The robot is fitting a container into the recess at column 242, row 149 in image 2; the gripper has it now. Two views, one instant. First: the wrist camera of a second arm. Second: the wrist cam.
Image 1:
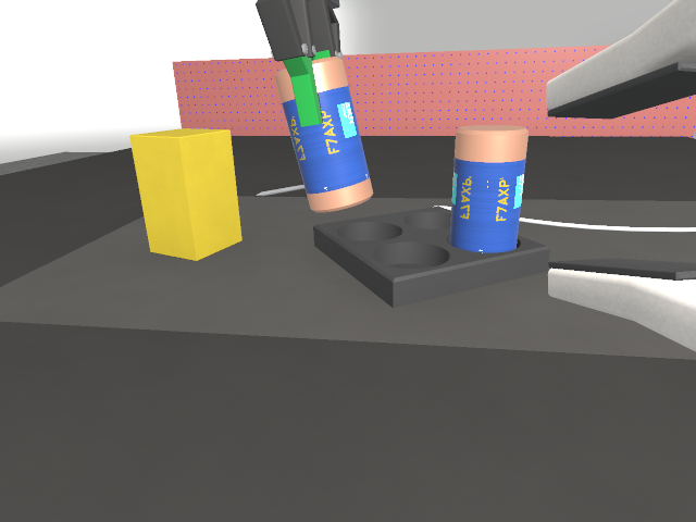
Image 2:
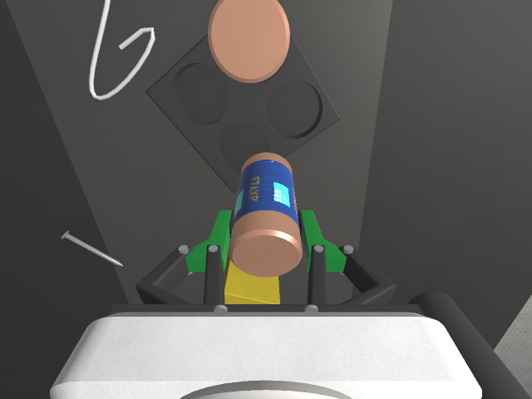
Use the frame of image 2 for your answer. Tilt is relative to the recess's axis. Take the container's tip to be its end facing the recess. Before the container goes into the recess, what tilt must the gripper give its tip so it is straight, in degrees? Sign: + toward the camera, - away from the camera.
-13°
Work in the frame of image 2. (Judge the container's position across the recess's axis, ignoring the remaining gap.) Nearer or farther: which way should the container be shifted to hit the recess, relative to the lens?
Nearer
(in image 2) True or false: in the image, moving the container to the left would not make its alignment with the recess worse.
True
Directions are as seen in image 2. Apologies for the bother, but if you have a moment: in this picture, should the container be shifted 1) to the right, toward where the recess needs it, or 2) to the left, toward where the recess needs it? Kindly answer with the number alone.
2
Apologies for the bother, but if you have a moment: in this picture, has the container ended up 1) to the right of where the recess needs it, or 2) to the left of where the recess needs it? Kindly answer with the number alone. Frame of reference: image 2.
1
